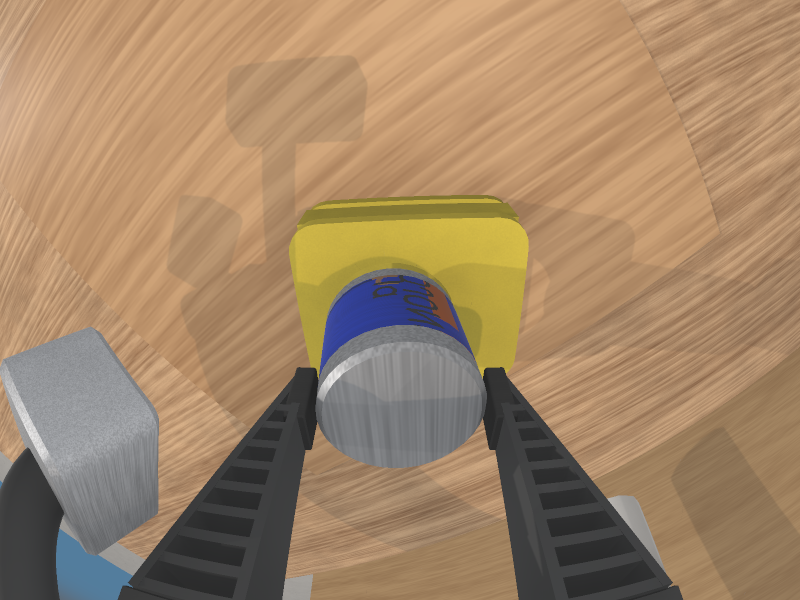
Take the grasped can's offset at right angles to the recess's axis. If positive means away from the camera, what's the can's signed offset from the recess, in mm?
-5.5 mm
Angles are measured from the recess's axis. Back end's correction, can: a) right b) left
b
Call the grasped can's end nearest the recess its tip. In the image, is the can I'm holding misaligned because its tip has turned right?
No
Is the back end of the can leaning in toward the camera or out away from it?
toward
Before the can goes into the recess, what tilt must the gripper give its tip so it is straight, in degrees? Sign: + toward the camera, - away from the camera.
+3°
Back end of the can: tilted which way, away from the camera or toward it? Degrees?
Toward the camera, 3°
